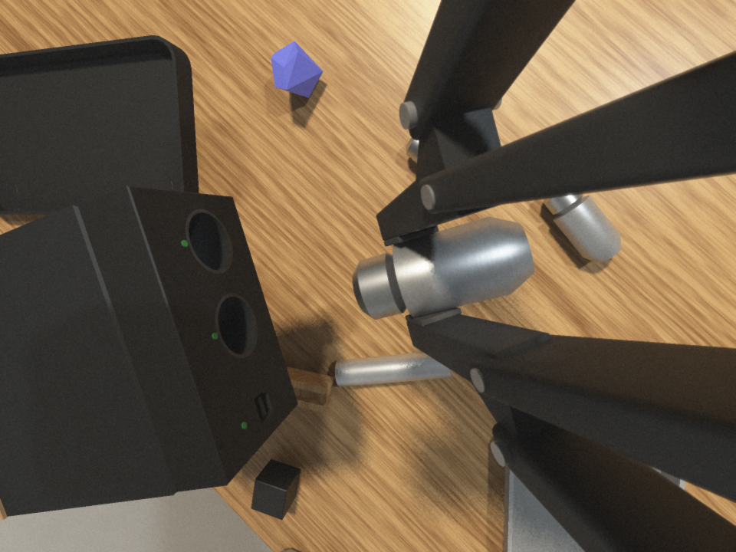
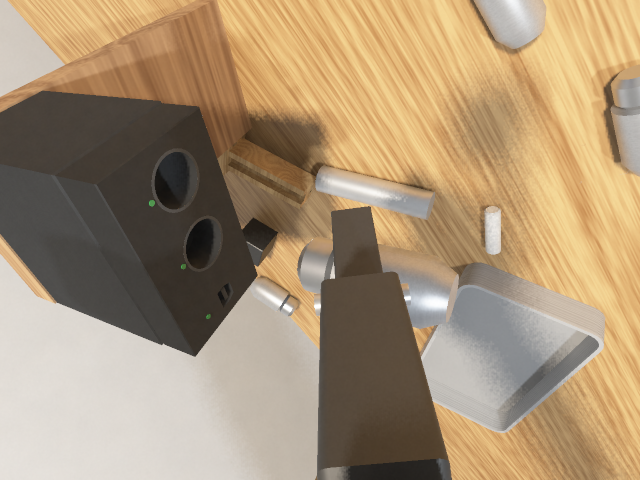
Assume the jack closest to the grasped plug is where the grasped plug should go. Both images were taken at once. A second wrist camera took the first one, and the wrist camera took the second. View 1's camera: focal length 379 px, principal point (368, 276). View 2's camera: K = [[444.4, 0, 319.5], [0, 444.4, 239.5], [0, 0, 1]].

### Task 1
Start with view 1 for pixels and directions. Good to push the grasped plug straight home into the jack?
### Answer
Not yet. Shift the grasped plug 4 mm nearer to the camera. Then guide it straight in.
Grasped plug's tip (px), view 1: (360, 291)
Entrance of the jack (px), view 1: (238, 325)
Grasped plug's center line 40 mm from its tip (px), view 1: (494, 256)
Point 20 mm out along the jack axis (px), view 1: (292, 311)
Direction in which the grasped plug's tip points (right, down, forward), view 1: [-0.93, 0.25, 0.26]
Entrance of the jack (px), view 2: (204, 243)
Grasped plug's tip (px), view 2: (307, 261)
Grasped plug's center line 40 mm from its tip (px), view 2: (424, 291)
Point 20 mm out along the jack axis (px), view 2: (248, 255)
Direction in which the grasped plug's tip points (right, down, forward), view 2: [-0.88, -0.20, 0.42]
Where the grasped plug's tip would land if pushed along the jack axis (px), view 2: (210, 237)
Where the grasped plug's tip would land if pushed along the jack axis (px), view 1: (244, 322)
